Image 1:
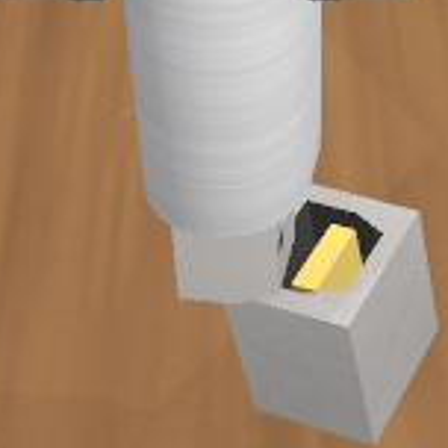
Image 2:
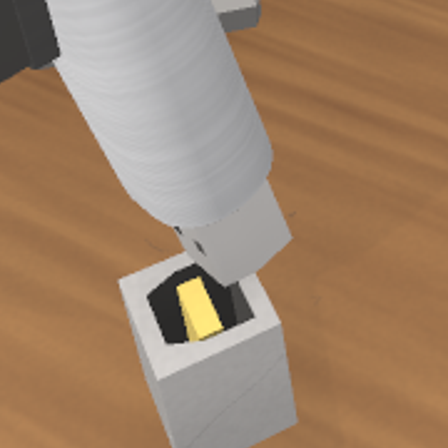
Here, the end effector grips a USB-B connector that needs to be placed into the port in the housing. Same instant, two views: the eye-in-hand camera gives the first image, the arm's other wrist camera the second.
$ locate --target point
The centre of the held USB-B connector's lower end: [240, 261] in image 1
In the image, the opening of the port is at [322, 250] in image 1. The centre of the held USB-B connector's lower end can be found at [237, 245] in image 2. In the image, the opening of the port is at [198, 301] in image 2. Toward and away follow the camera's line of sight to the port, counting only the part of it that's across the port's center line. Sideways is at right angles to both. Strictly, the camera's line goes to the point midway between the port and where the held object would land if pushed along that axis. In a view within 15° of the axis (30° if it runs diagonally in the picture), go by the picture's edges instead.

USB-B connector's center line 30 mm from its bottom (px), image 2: [129, 24]
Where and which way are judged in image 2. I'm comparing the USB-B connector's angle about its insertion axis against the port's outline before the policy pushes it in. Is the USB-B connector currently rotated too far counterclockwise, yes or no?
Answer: Yes.
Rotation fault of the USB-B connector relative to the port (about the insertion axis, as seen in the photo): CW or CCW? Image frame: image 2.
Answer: CCW
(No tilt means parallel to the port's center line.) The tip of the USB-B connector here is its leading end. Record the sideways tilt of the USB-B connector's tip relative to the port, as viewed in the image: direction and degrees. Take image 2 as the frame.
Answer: Right, 9°
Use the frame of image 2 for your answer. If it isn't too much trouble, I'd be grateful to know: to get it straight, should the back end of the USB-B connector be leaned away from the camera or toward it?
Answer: Away
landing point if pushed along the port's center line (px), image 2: [238, 250]
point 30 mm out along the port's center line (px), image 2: [141, 53]
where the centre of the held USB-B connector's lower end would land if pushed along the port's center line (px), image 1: [242, 268]
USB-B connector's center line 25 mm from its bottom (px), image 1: [229, 39]
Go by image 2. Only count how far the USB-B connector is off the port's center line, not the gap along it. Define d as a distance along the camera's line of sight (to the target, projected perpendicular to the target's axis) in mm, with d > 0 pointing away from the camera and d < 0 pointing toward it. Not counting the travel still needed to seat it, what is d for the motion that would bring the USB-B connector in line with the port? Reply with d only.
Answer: -4.4
